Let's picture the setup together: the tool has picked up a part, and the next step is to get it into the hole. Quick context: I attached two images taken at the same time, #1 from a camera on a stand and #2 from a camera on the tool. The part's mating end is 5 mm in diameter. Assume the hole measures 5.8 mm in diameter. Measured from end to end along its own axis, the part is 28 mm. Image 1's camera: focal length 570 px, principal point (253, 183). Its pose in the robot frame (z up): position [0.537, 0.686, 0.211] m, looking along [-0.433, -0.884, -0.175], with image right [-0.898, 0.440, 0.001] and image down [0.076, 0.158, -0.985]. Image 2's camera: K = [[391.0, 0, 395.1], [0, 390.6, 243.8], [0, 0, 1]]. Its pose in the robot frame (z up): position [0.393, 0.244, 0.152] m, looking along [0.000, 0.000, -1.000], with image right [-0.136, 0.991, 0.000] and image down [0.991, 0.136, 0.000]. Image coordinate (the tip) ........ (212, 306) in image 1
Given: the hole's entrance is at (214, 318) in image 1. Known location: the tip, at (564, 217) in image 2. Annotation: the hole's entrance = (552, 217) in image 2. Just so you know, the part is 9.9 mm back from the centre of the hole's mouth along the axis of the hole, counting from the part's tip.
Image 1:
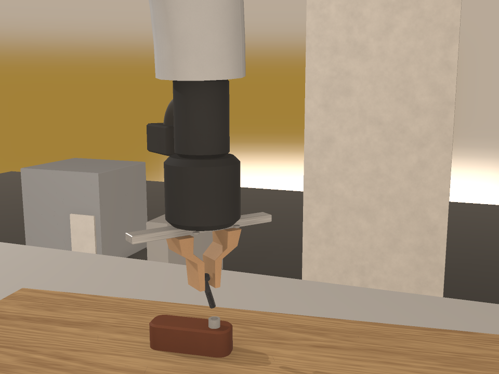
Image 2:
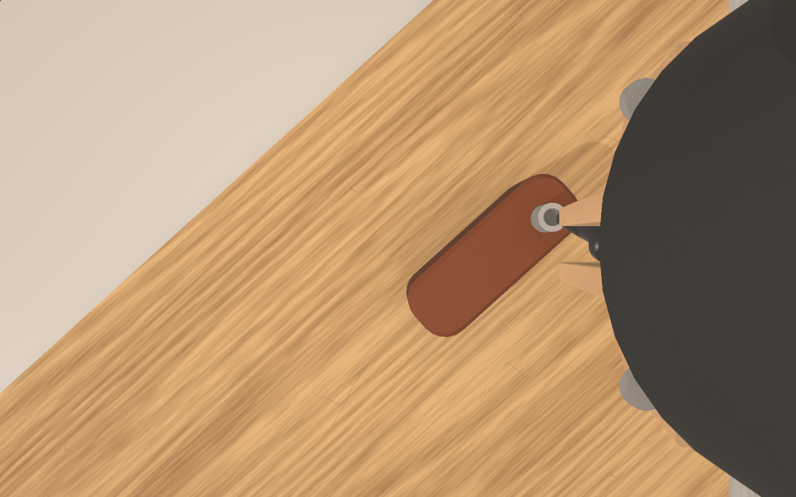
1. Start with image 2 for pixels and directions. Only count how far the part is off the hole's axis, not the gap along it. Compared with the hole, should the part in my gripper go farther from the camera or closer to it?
It should go farther from the camera.
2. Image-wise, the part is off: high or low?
Low
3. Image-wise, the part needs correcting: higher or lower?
Higher
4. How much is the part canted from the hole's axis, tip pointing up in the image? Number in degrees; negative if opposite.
17
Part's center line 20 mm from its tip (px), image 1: (206, 285)
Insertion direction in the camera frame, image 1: [0.00, 0.98, 0.18]
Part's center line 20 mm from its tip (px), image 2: (598, 236)
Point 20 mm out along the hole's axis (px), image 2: (582, 212)
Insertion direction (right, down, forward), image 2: [0.00, 0.00, 1.00]
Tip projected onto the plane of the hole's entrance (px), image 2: (550, 219)
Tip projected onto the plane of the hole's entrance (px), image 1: (213, 318)
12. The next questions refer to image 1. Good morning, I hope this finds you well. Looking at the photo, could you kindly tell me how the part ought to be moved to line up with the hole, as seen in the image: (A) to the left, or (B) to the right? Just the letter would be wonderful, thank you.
B
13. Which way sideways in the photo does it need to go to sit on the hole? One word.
right
